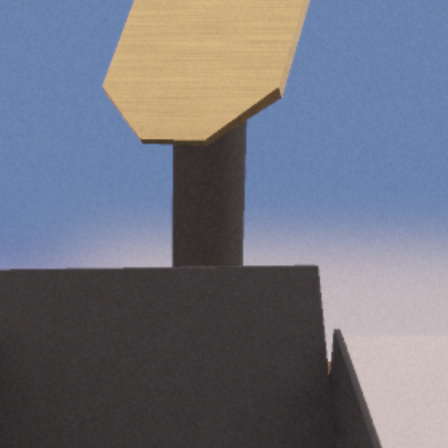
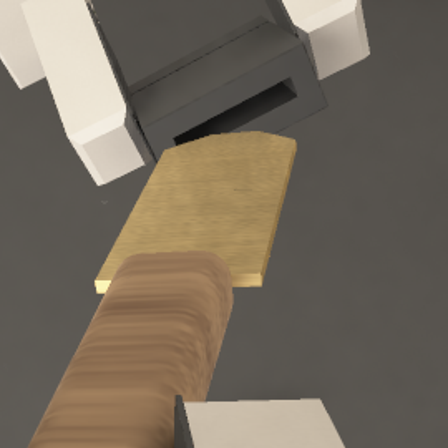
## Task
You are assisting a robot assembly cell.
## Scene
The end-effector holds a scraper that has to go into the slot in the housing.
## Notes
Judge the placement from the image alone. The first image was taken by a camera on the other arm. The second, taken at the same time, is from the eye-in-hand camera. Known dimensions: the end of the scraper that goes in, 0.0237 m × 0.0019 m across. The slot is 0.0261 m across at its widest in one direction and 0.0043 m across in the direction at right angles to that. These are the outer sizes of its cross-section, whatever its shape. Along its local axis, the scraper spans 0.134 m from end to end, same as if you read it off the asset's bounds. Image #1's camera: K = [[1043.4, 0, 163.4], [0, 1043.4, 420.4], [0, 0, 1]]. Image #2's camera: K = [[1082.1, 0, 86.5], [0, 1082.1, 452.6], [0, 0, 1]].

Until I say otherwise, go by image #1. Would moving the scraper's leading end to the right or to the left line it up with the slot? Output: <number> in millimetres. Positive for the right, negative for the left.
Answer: -2.5

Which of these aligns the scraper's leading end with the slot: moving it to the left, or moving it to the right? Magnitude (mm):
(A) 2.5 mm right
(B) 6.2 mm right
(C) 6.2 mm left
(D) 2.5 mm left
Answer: D

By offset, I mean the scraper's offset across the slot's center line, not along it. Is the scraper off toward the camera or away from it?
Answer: toward

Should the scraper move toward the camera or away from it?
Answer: away

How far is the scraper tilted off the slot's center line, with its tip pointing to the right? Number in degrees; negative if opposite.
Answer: -17

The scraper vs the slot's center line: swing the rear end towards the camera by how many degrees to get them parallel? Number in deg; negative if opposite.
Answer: 1

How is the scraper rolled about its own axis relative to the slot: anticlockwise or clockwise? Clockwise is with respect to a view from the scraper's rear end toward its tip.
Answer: clockwise
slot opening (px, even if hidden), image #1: x=157, y=295
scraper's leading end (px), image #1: x=172, y=142
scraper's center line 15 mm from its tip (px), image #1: x=203, y=49
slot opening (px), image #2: x=235, y=117
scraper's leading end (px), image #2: x=235, y=135
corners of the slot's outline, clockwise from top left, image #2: x=172, y=138, x=290, y=76, x=298, y=96, x=181, y=157
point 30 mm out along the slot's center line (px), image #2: x=259, y=148
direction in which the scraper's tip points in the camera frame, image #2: [0.24, -0.57, 0.79]
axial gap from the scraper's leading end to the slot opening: 20.4 mm
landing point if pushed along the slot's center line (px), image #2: x=220, y=115
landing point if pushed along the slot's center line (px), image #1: x=178, y=287

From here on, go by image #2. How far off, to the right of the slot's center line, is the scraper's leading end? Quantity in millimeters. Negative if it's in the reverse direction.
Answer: -3.0

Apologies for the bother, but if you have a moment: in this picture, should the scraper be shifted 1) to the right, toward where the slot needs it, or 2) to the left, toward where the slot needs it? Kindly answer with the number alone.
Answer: 1
